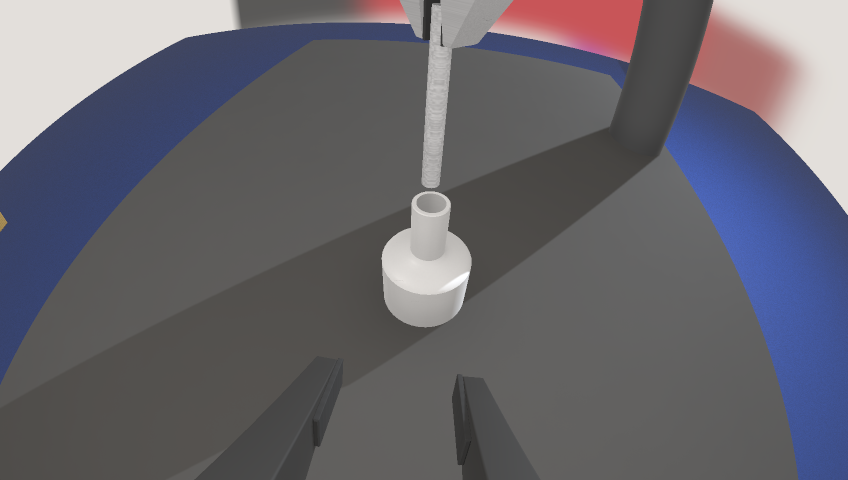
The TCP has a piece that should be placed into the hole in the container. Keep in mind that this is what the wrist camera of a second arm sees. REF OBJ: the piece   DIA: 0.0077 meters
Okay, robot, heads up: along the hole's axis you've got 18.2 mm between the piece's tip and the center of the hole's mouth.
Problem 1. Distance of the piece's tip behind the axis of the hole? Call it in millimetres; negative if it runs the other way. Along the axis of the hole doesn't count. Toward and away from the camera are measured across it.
-8.5

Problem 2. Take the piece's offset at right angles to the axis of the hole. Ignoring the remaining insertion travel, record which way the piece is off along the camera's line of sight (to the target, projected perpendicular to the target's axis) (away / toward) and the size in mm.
Toward, 8.5 mm

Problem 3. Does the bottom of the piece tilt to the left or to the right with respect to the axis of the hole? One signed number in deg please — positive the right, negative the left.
0

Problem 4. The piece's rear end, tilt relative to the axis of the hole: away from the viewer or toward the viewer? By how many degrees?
0°

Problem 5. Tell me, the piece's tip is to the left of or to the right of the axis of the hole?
Left

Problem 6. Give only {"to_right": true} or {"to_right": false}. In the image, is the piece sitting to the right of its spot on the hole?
{"to_right": false}

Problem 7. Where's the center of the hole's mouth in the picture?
(431, 202)

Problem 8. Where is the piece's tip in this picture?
(430, 182)

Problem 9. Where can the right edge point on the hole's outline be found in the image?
(446, 204)

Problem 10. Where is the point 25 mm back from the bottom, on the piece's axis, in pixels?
(434, 130)

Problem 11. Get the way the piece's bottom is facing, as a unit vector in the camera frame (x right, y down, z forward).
[-0.05, 0.69, 0.72]

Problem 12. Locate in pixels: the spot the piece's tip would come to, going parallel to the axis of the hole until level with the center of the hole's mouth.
(428, 214)

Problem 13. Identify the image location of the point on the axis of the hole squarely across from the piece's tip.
(434, 171)

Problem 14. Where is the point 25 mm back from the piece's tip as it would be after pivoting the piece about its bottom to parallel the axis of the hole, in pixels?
(434, 130)

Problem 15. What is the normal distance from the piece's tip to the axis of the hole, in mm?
8.6
